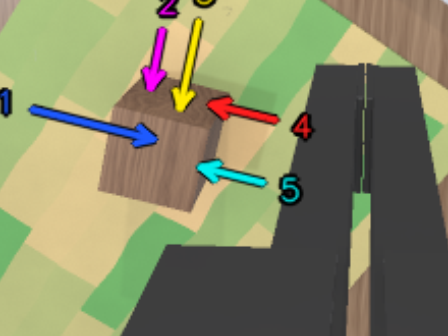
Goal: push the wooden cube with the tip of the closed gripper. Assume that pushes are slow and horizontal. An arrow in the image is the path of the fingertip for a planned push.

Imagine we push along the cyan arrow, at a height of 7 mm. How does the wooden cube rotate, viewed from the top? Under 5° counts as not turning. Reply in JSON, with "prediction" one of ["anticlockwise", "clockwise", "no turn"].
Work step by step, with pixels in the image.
The push goes from (263, 182) to (201, 167).
In the image, it goes mostly left.
The center of mass is at (167, 139). Projected to the push's height, it's at (175, 127).
The push's line passes below the center of mass.
Pushing left, below the center of mass, turns it clockwise.
Answer: {"prediction": "clockwise"}
